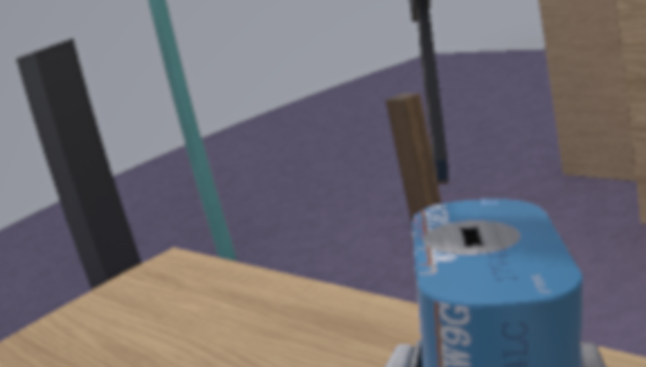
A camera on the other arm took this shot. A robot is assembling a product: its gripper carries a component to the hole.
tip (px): (442, 182)
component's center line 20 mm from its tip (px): (429, 75)
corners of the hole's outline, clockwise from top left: (459, 227), (477, 226), (484, 246), (464, 247)
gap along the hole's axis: 1.1 mm
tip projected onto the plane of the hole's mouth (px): (443, 188)
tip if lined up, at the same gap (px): (471, 229)
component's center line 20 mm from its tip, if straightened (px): (437, 67)

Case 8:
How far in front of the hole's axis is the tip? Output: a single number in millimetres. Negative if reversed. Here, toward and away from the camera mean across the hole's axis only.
-24.8

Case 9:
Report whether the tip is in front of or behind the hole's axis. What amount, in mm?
24.8 mm behind

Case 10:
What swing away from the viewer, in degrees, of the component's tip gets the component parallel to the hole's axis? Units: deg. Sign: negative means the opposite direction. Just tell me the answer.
+30

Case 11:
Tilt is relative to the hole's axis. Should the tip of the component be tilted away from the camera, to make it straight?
Yes
